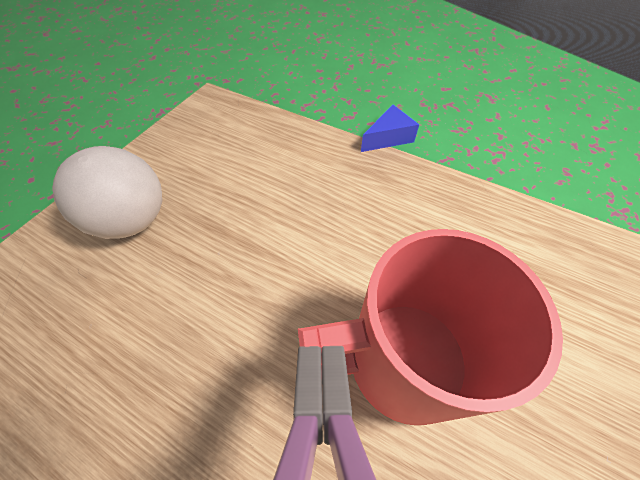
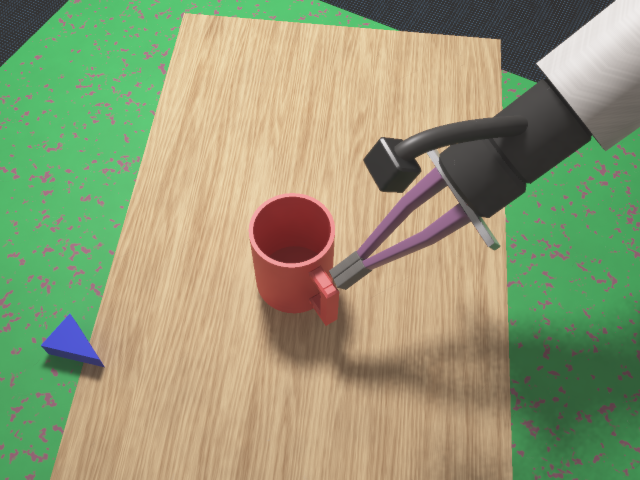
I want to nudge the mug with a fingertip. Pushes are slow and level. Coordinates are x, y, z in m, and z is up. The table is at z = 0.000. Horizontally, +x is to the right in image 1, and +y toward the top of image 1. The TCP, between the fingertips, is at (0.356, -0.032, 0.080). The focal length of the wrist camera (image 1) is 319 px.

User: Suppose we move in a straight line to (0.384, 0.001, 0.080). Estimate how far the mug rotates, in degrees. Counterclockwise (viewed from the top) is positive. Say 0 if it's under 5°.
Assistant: -32
